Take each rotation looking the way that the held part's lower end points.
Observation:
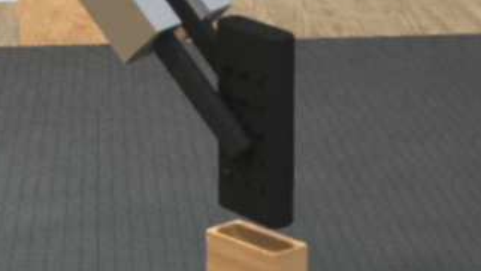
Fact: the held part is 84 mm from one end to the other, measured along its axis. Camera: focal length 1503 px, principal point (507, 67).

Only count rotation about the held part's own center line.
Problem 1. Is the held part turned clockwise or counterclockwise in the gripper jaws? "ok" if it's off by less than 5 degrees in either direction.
Clockwise

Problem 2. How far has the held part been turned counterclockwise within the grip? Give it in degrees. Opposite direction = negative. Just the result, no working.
-15
